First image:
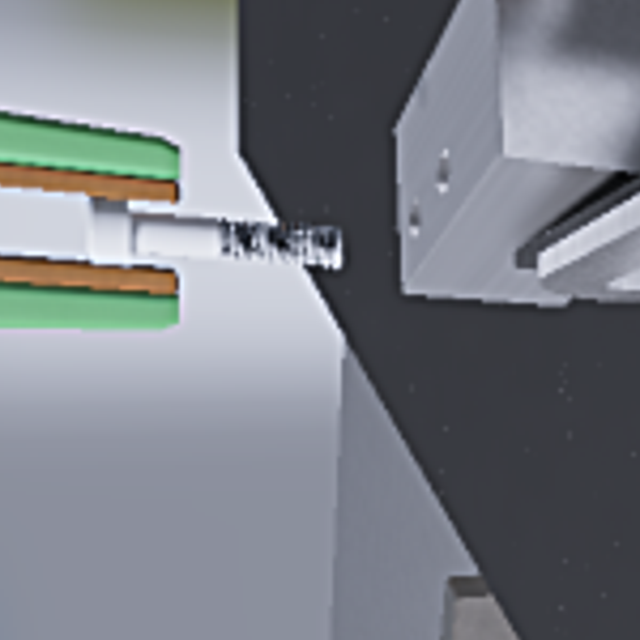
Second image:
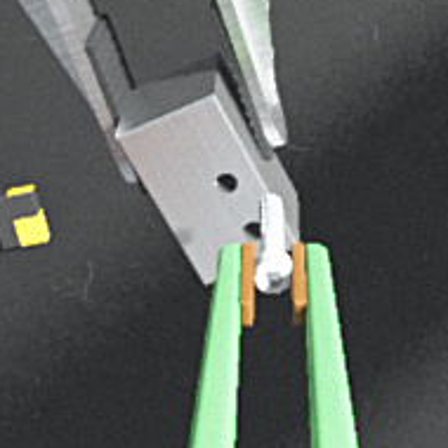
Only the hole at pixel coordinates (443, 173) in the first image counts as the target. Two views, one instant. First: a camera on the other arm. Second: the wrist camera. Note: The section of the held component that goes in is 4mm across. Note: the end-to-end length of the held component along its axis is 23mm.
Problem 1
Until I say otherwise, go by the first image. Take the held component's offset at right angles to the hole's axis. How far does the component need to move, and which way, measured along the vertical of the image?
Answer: 8.3 mm toward the top
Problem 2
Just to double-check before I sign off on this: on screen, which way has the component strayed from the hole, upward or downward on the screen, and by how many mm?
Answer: Downward, 8.3 mm
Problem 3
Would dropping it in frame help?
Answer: No
